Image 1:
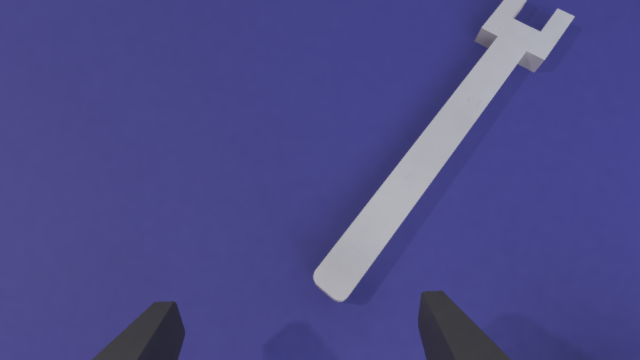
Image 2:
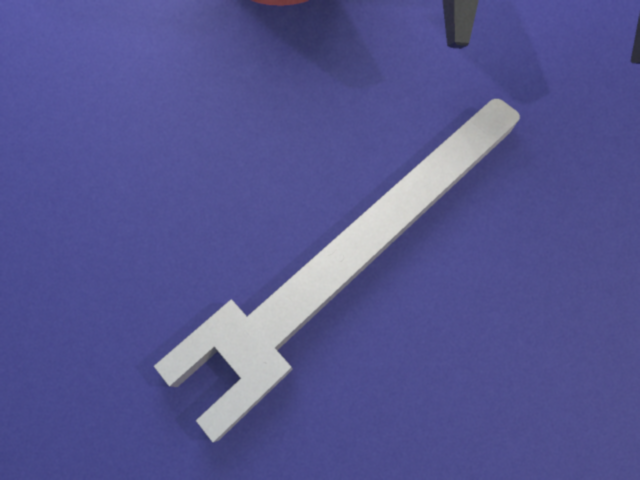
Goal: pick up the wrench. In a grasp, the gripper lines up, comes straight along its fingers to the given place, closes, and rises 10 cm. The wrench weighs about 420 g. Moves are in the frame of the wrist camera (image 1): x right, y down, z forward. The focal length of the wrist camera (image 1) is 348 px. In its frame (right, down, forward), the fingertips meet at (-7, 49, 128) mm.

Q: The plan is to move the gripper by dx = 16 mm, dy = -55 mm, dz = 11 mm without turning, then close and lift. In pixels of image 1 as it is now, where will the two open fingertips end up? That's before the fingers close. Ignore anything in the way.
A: (230, 168) and (451, 159)

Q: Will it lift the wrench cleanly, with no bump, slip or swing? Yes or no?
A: No
